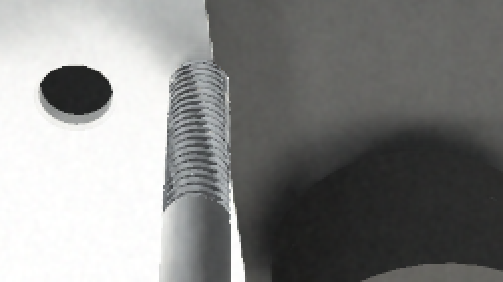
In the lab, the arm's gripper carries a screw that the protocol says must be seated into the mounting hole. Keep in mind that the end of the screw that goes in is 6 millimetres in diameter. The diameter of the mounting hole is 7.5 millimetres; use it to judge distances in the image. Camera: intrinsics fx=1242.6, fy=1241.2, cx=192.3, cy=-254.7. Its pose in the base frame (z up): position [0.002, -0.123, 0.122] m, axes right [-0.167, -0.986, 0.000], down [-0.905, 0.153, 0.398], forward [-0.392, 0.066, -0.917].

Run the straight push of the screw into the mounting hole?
No. Shift the screw 12.2 mm left and 3.0 mm away from the camera. Then push it straight in.
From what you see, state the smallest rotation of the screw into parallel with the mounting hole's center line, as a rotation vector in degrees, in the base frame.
[1, 0, 0]
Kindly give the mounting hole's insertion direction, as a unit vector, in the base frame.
[0.00, 0.00, -1.00]
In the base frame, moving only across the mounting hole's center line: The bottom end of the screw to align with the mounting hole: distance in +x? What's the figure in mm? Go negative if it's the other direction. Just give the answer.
0.0
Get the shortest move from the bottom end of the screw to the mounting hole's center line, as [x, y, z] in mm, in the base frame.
[0.0, 12.5, 0.0]
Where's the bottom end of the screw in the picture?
(199, 81)
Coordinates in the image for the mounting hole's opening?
(75, 97)
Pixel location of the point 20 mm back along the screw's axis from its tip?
(195, 235)
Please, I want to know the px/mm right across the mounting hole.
10.0
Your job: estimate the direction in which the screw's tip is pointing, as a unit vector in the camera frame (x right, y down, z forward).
[0.02, -0.40, 0.92]
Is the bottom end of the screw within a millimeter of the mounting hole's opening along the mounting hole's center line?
Yes
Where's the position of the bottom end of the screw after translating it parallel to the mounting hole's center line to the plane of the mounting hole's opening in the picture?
(199, 80)
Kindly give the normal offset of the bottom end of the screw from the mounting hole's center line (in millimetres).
12.5 mm
